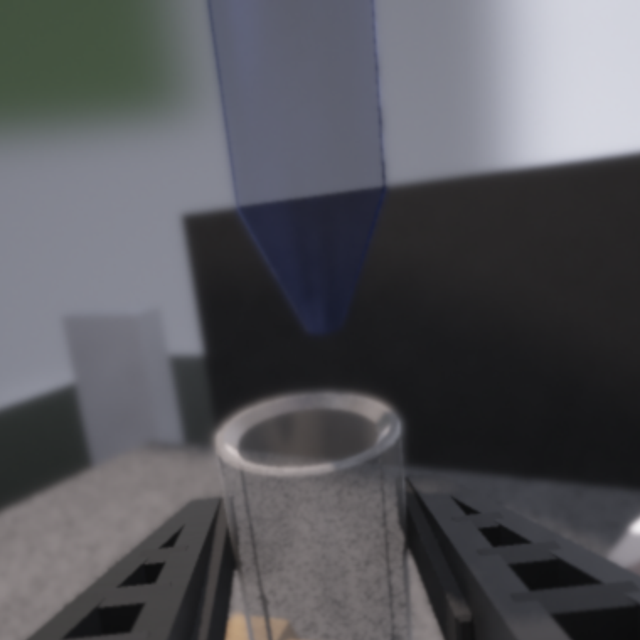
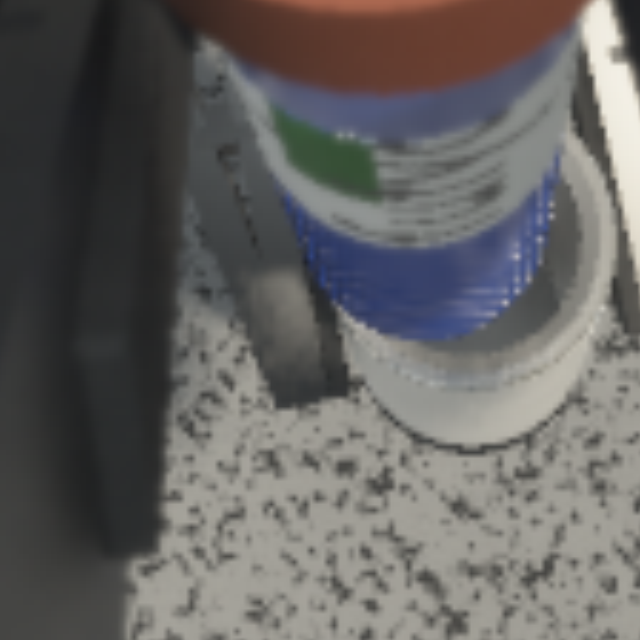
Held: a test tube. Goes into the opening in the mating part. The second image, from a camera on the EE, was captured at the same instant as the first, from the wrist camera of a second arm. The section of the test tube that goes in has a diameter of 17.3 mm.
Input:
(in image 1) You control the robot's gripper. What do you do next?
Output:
Move the test tube 3.5 mm to the left and 2.3 mm nearer to the camera. Then guide it straight in.

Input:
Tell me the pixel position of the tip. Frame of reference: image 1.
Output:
[323, 328]

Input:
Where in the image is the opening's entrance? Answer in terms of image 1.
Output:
[306, 427]

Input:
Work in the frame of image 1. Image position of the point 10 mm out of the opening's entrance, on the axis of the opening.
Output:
[297, 352]

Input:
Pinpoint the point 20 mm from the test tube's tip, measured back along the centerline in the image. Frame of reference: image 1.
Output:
[306, 157]

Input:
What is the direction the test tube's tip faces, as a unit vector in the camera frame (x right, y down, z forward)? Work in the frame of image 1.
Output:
[0.12, 0.92, 0.38]

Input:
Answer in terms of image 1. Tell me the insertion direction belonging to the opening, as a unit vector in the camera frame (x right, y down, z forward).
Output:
[0.12, 0.92, 0.38]

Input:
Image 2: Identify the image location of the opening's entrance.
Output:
[466, 232]

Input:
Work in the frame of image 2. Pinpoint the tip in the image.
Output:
[426, 245]

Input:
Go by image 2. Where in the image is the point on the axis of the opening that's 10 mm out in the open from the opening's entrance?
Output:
[466, 209]

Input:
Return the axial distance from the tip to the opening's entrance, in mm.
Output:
11.9

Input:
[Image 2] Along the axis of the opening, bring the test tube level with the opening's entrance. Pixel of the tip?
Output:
[428, 270]

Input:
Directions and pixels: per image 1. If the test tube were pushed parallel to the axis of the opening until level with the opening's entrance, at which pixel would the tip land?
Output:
[332, 417]

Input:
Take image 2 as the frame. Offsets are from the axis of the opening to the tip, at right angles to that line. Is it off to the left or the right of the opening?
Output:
left
